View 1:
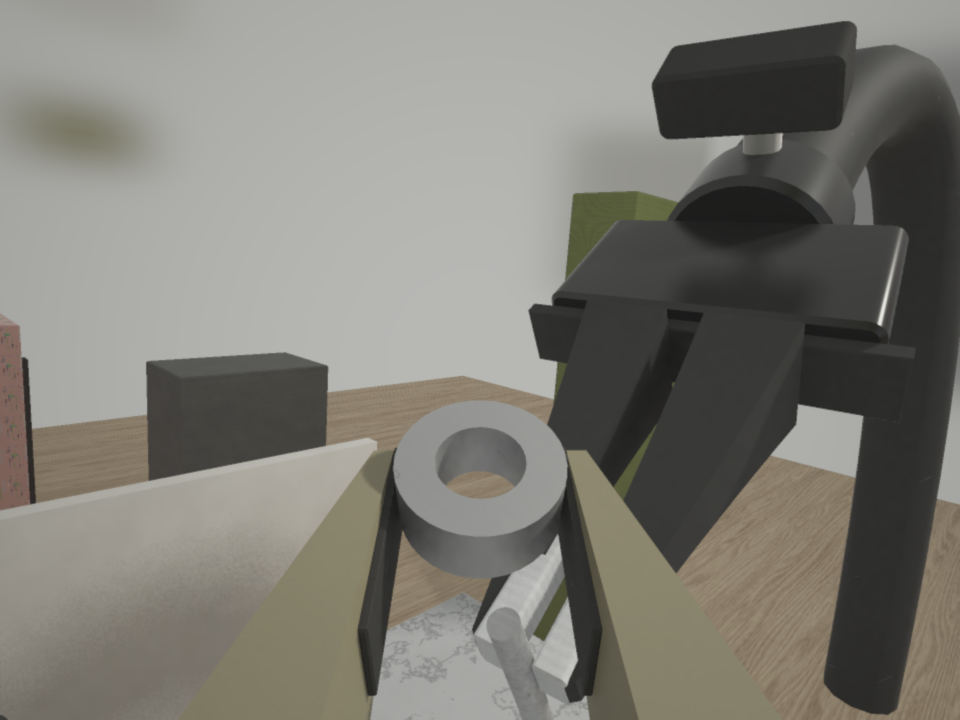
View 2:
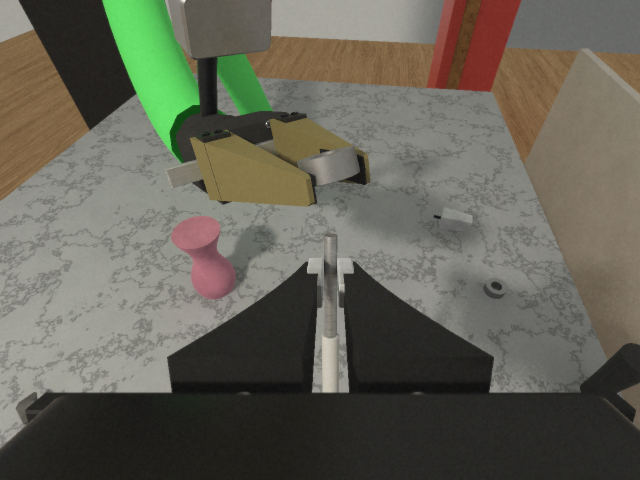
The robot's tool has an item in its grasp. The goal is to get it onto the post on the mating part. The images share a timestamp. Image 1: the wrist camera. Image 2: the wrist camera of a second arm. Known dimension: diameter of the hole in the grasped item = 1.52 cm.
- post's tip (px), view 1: (503, 623)
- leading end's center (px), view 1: (479, 504)
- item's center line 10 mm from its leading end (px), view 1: (480, 469)
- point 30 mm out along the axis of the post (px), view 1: (467, 525)
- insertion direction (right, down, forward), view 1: [0.23, 0.81, 0.55]
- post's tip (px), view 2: (330, 235)
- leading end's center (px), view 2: (331, 178)
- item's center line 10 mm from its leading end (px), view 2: (326, 158)
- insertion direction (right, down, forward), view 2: [0.00, 0.96, 0.28]
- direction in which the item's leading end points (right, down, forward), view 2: [0.26, 0.91, 0.31]
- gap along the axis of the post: 30.0 mm
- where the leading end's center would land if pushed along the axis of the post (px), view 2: (331, 237)
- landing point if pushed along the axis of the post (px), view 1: (512, 602)
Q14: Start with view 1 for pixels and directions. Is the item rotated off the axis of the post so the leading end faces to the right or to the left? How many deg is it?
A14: left, 12 deg
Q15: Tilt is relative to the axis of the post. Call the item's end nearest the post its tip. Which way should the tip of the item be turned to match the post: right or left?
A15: Right
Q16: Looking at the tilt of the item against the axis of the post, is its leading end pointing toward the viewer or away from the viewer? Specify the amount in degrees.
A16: away, 10 deg
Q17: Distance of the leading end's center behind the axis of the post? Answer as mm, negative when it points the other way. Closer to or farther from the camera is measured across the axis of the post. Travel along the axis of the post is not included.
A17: 3.6
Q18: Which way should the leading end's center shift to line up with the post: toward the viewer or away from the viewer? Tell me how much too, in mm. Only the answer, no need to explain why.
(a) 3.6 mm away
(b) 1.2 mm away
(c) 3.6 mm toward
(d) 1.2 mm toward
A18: c
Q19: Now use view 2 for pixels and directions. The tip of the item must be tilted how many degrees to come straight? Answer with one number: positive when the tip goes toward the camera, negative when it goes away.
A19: +2°
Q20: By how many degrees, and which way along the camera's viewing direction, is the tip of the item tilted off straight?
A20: 2° away from the camera
